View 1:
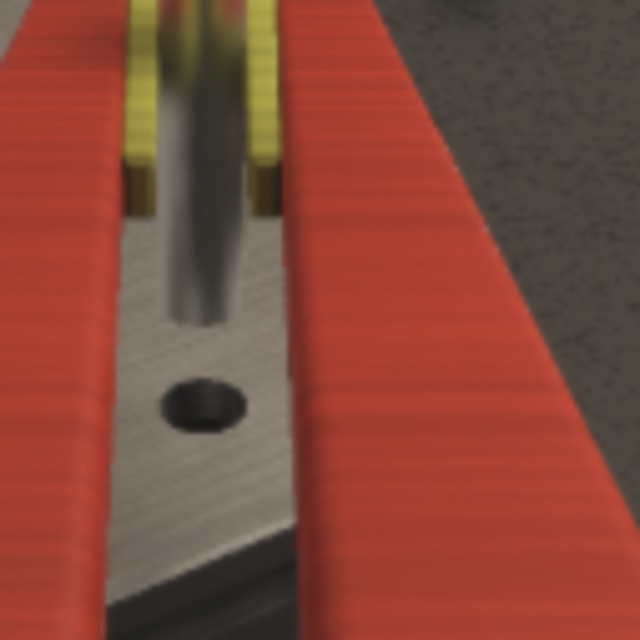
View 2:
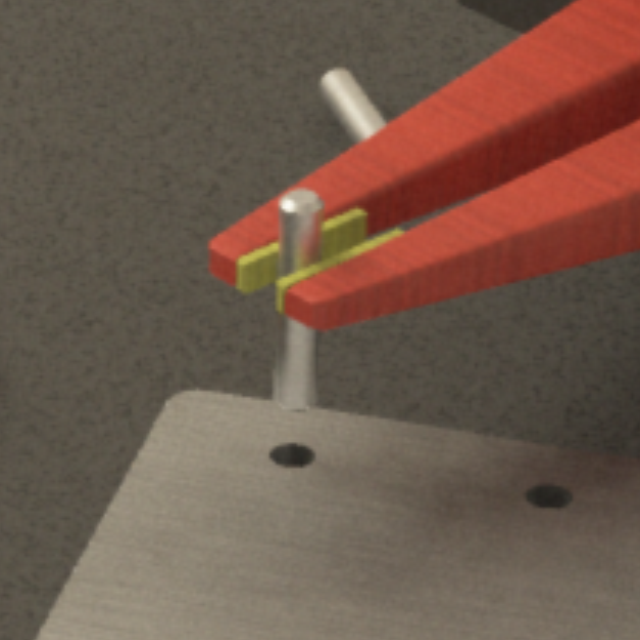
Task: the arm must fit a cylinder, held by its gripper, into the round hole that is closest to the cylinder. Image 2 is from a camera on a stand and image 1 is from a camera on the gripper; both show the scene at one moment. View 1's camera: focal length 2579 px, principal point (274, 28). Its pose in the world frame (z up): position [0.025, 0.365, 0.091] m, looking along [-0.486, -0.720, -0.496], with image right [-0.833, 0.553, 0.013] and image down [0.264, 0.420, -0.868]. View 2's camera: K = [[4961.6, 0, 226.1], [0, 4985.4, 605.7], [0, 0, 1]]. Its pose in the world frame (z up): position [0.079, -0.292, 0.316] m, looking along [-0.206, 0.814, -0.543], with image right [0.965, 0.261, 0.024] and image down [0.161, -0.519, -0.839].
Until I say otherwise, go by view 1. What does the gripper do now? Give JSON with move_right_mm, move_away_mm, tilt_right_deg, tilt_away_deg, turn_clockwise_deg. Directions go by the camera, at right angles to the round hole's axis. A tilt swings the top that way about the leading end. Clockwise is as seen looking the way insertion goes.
{"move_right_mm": 0.2, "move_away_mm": 0.0, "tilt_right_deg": 0, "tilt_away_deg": 0, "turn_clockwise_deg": 0}
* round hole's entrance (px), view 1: (202, 406)
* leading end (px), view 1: (200, 312)
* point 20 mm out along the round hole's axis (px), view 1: (202, 158)
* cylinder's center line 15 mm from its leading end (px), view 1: (201, 121)
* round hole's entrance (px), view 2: (292, 455)
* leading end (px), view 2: (295, 404)
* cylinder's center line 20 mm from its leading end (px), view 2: (299, 267)
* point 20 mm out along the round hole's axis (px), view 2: (297, 321)
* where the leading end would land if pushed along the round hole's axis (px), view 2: (293, 456)
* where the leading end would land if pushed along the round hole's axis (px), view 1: (200, 405)
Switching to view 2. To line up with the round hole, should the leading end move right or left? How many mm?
0 mm
